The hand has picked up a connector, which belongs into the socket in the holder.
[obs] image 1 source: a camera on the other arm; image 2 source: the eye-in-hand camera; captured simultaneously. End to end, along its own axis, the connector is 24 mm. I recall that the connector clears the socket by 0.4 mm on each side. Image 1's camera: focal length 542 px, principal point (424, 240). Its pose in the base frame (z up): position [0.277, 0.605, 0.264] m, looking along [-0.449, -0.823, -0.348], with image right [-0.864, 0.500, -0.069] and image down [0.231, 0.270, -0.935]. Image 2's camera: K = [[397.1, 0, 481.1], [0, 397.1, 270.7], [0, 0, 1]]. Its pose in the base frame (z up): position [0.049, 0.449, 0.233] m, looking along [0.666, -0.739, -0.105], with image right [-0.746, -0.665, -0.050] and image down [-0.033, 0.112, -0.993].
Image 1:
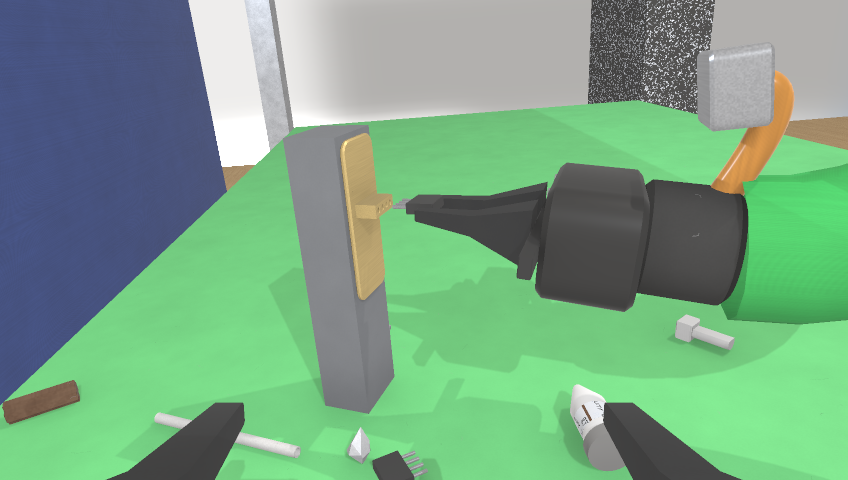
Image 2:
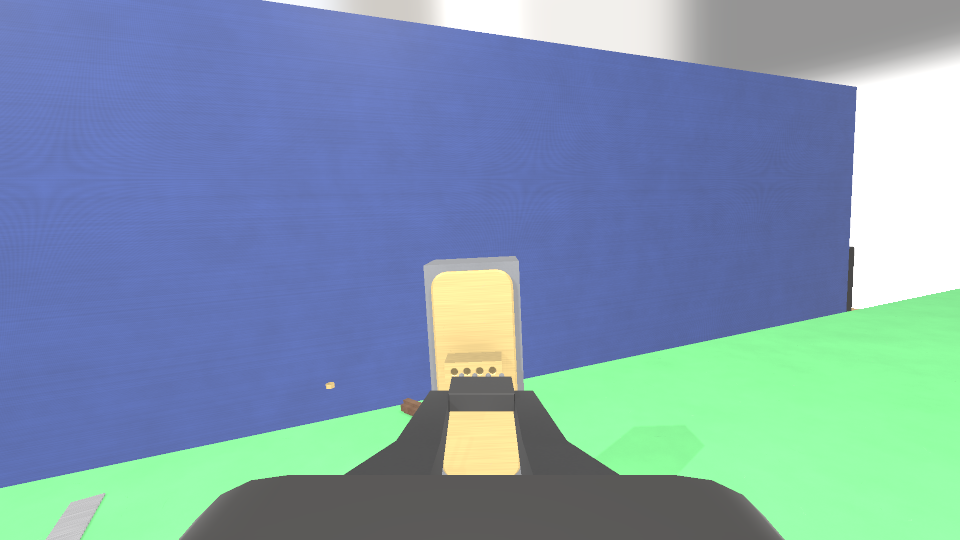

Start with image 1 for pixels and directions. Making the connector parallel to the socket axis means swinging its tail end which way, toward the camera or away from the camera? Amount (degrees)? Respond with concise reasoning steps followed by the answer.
Leading end at (397, 203)
20 mm back along its center line: (431, 204)
If it were straight, that would be at (431, 204)
The difference has a component of 0.4 px away from the camera
At about 0.61 px/mm, that's 0.4 / 0.61 = 0.7 mm
Its tail end leans asin(0.7 / 20) = 2° that way, so its leading end points toward the camera
Final answer: toward, 2 deg
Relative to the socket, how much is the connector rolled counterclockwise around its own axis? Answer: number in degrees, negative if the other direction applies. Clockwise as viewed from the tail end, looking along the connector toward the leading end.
-3
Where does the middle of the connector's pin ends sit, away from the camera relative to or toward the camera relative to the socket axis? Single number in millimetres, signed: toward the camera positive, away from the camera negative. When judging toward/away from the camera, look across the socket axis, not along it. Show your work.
Image 1: leading end at (397, 203), socket at (384, 206)
Image 2: leading end at (481, 375), socket at (473, 371)
Let g be the gap along the axis, d the offset away from image 1's camera, and s the offset downward in image 1
s ≈ -1.7 mm
In image 1 it looks 7.4 mm out along the axis: 0.91 g + 0.42 d = 7.4
In image 2 it looks 3.4 mm across the axis (right is positive): 0.99 d - 0.11 s = 3.4
Solving: g = 6.6 mm, d = 3.2 mm
Final answer: -3.2
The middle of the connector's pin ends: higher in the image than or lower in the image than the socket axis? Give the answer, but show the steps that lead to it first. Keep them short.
Leading end at (397, 203), socket at (384, 206)
Gap along the axis ≈ 6.7 mm
Pushed straight in, it lands at (387, 203)
Its miss has a component of 3.1 px up in the image
Scale that way ≈ 1.78 px/mm
Offset = 3.1 / 1.78 = 1.7 mm
Final answer: higher
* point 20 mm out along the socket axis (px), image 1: (417, 207)
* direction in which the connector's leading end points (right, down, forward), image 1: [-0.95, -0.05, 0.32]
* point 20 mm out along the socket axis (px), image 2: (470, 392)
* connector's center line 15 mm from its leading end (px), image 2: (481, 391)
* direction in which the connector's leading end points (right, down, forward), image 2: [0.00, -0.11, 0.99]
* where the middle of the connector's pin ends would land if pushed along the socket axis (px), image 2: (482, 369)
